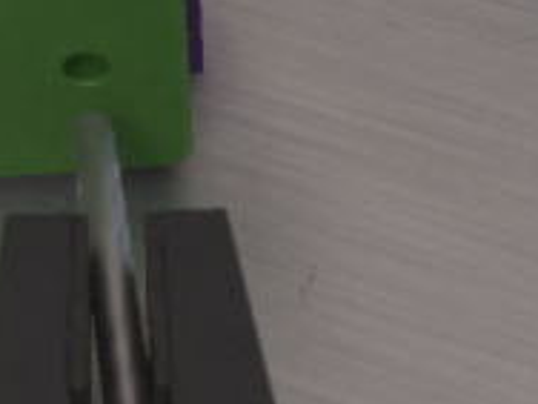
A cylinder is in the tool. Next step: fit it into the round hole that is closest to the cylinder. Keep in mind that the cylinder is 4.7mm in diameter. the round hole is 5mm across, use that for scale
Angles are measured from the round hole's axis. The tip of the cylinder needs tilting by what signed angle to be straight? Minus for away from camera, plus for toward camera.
+5.9°
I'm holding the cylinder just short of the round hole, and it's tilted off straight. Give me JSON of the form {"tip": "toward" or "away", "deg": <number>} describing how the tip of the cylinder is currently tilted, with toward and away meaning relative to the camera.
{"tip": "away", "deg": 5.9}
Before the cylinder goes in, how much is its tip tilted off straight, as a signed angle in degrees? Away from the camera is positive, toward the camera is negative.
+5.9°
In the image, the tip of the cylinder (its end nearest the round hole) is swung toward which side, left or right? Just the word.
left
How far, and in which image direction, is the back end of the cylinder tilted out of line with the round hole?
4.8° to the right
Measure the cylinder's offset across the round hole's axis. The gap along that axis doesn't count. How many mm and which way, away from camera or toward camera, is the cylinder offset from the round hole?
4 mm away from the camera.
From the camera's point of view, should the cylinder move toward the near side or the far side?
Toward the near side.
